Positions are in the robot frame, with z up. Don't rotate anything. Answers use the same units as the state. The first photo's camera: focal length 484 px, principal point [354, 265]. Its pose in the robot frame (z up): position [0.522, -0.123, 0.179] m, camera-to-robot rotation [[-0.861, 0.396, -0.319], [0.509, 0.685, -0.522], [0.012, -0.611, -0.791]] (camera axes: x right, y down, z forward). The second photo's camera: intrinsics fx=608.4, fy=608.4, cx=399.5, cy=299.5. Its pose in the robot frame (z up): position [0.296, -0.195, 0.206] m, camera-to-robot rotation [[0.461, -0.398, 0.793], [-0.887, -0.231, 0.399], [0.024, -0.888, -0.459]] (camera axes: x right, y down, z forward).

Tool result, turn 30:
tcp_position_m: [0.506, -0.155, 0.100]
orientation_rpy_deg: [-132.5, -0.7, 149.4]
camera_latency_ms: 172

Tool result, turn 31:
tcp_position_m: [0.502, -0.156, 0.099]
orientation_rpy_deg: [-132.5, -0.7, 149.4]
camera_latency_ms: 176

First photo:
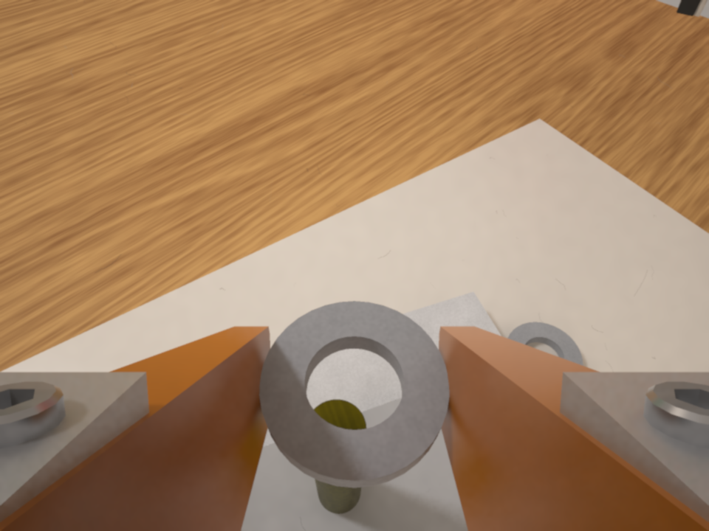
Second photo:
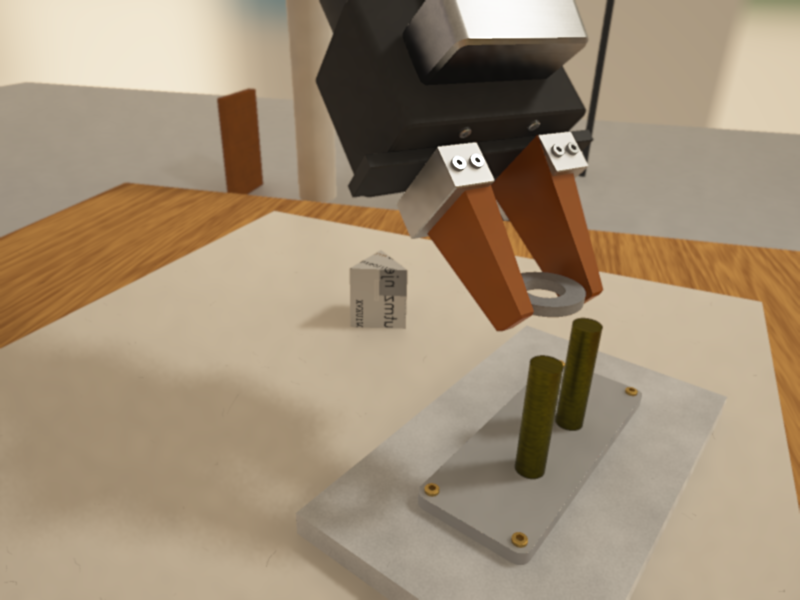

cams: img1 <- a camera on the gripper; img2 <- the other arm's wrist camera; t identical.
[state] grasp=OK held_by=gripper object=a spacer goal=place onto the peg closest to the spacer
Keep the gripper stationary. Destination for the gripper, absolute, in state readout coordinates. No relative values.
[0.502, -0.156, 0.099]
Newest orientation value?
[-132.5, -0.7, 149.4]
